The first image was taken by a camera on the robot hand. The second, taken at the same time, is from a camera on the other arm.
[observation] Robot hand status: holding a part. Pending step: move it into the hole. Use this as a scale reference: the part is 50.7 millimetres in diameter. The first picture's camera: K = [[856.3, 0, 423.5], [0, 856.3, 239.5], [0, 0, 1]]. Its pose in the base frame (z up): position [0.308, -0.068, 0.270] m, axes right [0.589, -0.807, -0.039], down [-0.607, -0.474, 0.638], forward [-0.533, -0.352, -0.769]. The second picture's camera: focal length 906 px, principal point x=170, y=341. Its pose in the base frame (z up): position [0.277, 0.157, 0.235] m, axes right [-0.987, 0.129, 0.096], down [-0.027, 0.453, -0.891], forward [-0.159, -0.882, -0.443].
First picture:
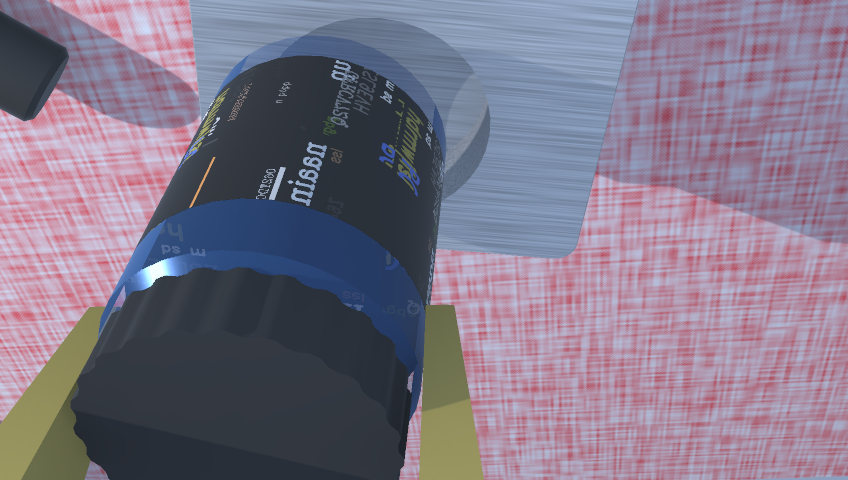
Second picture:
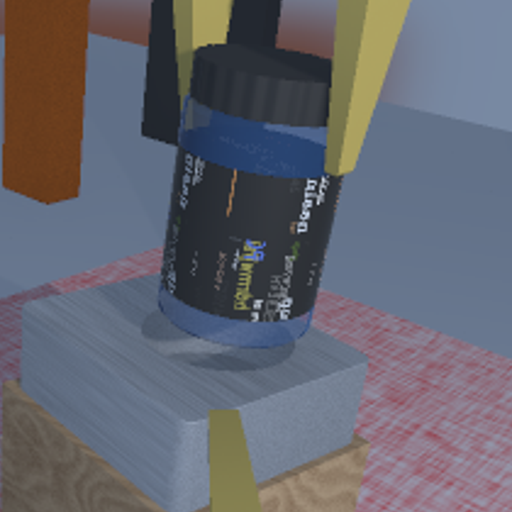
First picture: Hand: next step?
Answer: Tilt the part's rear end 2° to the right, pivoting on its leading end. Shift the part 9 mm to the right and 2 mm away from the viewer. Then slide it straight in.

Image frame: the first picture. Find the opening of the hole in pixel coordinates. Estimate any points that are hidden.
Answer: x=375, y=125

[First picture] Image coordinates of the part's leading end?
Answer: x=330, y=138

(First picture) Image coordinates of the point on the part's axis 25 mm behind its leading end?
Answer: x=309, y=208

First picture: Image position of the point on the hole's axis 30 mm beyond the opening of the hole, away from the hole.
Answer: x=362, y=204

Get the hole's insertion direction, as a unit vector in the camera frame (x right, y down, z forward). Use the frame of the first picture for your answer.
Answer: [0.04, -0.64, 0.77]

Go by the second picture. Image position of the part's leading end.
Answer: x=233, y=314

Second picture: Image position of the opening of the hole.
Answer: x=218, y=334

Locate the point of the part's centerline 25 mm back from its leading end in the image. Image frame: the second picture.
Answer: x=245, y=243

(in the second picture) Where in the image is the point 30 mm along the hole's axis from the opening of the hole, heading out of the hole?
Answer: x=228, y=252

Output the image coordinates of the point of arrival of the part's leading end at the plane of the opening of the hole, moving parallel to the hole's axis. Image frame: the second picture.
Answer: x=228, y=346

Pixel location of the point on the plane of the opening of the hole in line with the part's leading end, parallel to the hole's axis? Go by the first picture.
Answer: x=336, y=109
